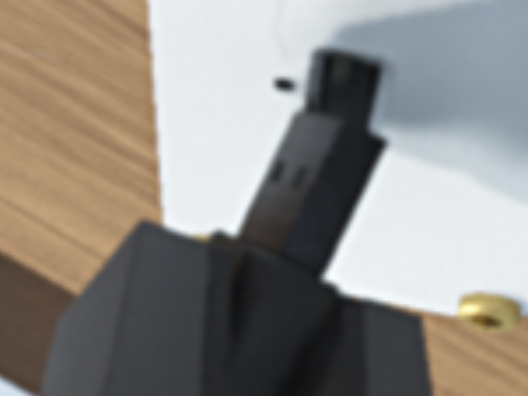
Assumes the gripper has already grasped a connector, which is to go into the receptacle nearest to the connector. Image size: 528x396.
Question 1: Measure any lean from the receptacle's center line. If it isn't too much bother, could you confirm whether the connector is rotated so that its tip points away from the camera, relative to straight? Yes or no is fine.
No
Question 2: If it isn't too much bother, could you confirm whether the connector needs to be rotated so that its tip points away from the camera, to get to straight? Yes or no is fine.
Yes
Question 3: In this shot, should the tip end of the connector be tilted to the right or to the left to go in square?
It should be tilted to the left.
